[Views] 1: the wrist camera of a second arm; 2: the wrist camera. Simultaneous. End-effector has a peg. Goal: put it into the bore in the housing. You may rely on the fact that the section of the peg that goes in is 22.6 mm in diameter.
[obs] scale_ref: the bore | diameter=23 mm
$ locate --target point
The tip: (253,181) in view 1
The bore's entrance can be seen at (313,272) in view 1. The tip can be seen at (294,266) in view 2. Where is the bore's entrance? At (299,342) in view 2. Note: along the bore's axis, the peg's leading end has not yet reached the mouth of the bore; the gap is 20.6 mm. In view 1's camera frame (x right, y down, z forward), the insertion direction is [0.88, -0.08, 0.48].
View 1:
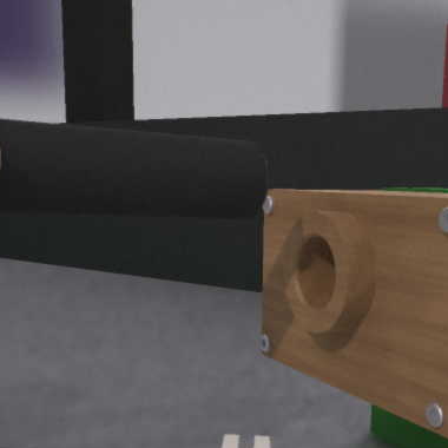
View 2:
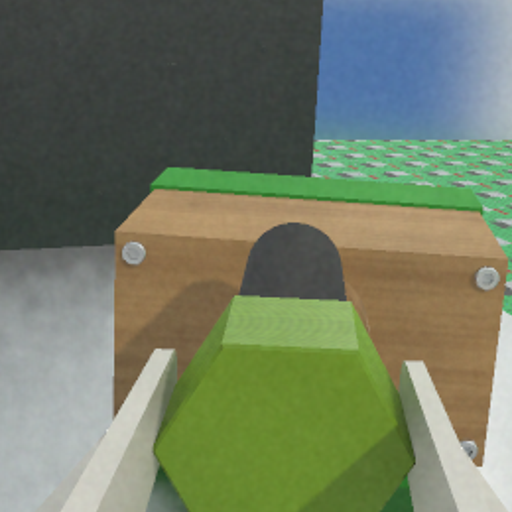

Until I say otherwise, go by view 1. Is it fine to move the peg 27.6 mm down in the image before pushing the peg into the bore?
No. Tilt the peg's tail end 2° farther from the camera, pivoting on its tip. Then make that move, and guide it straight in.
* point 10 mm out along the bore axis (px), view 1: (285,274)
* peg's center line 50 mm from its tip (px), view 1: (84,171)
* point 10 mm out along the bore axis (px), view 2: (297,357)
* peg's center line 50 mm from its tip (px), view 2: (290,336)
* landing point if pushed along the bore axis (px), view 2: (298,243)
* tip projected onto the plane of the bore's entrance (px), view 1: (312,182)
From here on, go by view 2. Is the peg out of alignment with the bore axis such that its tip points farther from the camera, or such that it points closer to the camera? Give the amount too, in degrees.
farther, 2°
